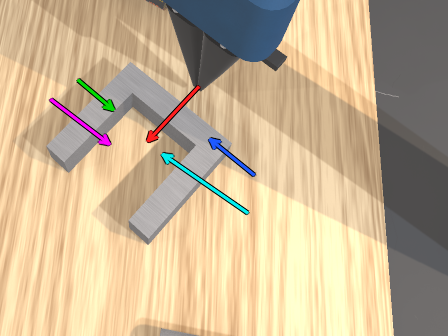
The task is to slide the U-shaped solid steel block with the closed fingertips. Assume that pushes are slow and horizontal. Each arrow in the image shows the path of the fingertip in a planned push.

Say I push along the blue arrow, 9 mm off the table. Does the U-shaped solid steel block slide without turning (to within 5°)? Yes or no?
No
